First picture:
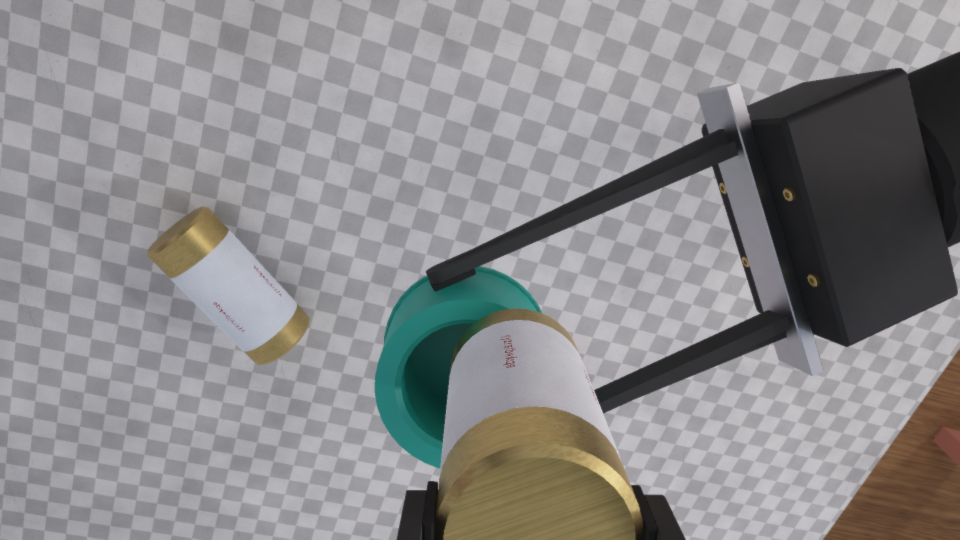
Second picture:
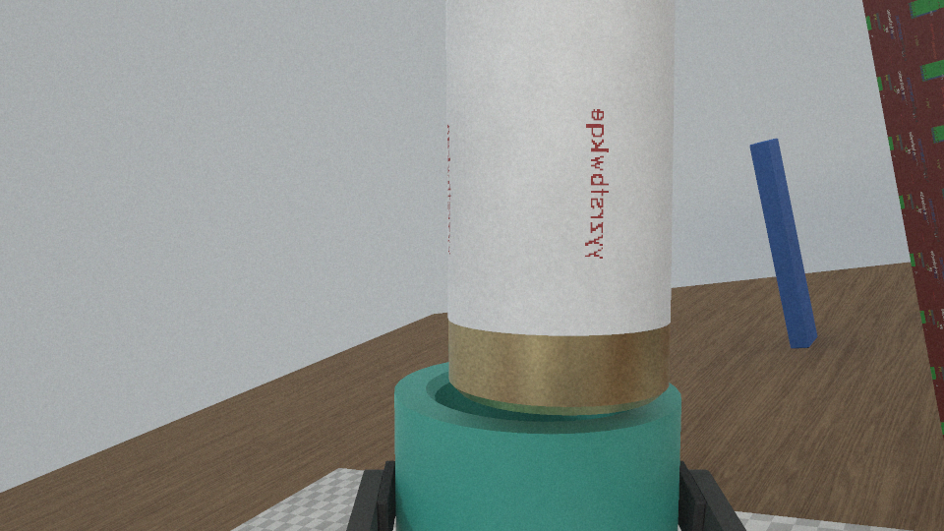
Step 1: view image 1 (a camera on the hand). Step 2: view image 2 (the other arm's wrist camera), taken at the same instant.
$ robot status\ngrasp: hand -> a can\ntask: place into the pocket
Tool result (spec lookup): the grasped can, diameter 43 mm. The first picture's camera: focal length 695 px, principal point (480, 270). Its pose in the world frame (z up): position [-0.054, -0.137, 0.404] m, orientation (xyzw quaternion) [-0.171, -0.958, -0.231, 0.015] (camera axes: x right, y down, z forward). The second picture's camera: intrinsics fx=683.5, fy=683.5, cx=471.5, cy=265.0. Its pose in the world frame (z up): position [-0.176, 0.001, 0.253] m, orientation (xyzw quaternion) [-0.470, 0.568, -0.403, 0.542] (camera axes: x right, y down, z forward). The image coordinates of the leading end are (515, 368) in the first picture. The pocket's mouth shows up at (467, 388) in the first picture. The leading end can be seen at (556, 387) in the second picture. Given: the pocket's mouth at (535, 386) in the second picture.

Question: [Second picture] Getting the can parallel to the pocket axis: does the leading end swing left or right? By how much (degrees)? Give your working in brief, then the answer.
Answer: Leading end at (556, 387)
50 mm back along its center line: (557, 133)
If it were straight, that would be at (559, 132)
The difference has a component of 2.0 px left
At about 5.22 px/mm, that's 2.0 / 5.22 = 0.4 mm
Its tail end leans asin(0.4 / 50) = 0° that way
Answer: 0 degrees
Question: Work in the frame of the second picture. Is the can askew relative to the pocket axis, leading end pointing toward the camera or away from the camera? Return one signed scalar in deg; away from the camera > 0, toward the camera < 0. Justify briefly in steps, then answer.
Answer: If it were straight, the can would be seen about 75° from end-on
It's seen about 76° from end-on
Its tail end leans 76 - 75 = 1° away from the camera, so its leading end points toward the camera
Answer: -1
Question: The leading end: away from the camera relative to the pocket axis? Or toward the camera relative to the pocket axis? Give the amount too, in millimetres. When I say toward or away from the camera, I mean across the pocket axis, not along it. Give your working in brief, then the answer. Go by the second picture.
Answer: The second picture: leading end at (556, 387), pocket at (535, 386)
The first picture: leading end at (515, 368), pocket at (467, 388)
Let g be the gap along the axis, d the offset away from the second picture's camera, and s the offset to the right in the second picture
s ≈ 4.6 mm
In the second picture it looks 0.0 mm out along the axis: 0.96 g + 0.26 d = 0.0
In the first picture it looks 16.1 mm across the axis (right is positive): -0.97 d - 0.25 s = 16.1
Solving: g = 4.8 mm, d = -17.8 mm
Answer: Toward, 17.8 mm
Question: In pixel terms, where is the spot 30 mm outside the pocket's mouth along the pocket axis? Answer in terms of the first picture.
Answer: (467, 428)
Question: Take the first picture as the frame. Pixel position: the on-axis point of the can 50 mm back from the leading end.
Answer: (525, 440)
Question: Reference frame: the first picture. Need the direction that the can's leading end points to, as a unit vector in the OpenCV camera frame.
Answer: [0.00, -0.24, 0.97]
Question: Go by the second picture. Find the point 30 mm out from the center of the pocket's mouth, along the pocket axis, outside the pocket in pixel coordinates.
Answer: (536, 254)
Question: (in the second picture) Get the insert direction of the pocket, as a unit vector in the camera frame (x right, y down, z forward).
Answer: [0.00, 1.00, 0.09]
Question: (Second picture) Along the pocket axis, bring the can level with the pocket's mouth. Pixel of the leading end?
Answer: (556, 411)
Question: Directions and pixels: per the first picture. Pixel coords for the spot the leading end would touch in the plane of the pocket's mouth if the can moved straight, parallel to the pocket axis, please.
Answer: (514, 363)
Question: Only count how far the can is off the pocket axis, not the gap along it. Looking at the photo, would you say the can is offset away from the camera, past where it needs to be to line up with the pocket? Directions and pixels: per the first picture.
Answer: No
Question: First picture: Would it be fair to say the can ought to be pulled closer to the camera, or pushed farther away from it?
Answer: pushed
